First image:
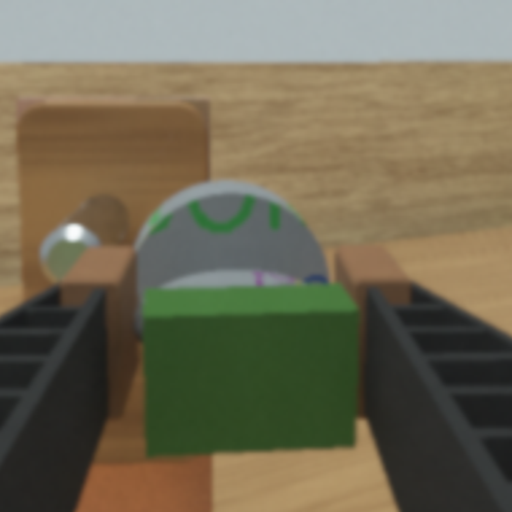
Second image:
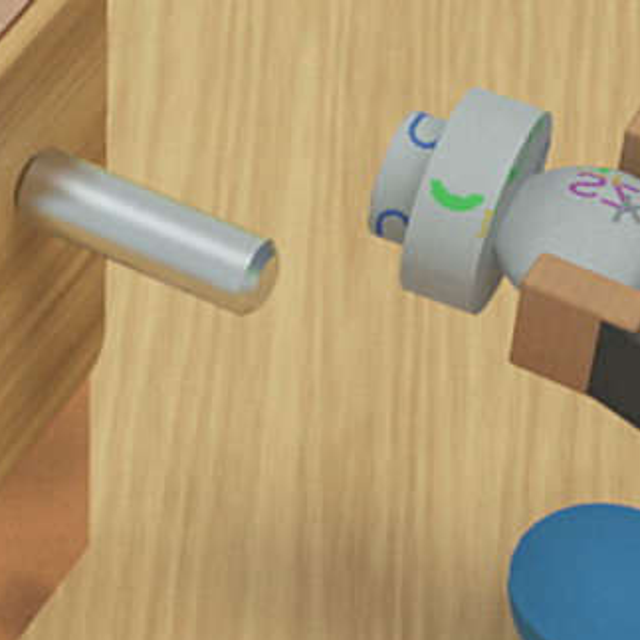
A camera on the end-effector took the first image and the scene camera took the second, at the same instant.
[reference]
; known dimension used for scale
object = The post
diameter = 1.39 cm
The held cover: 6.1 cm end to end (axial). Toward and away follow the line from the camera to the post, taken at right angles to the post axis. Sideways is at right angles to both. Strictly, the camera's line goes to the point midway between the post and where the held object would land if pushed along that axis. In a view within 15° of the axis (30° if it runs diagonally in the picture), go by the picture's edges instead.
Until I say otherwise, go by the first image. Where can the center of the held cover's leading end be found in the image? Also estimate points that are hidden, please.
(222, 261)
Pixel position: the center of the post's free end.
(70, 260)
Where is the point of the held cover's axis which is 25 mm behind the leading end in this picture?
(231, 298)
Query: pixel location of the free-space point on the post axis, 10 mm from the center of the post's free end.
(60, 272)
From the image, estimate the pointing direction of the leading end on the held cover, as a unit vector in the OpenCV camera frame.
[-0.09, -0.16, 0.98]
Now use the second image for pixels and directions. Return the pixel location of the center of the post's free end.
(266, 282)
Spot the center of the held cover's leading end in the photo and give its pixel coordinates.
(393, 172)
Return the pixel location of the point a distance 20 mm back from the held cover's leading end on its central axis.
(501, 210)
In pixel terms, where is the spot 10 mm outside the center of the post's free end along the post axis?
(319, 305)
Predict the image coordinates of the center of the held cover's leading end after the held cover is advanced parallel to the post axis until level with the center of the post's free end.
(357, 157)
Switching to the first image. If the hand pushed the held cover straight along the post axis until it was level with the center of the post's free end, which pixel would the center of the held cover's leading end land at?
(222, 253)
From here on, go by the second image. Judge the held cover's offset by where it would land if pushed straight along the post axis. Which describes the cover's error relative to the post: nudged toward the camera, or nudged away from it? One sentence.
It's nudged away from the camera.
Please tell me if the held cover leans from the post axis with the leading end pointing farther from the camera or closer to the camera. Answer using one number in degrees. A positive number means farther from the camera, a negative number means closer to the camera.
-4
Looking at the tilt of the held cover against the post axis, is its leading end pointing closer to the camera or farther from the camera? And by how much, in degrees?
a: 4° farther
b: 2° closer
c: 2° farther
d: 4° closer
d
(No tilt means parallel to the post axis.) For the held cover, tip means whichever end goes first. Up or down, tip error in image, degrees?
Down 3°
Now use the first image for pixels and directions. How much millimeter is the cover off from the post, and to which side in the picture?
28.9 mm to the right
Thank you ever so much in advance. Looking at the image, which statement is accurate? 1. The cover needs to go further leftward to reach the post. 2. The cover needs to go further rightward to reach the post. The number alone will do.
1
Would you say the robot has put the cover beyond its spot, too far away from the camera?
No
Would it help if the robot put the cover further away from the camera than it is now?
Yes
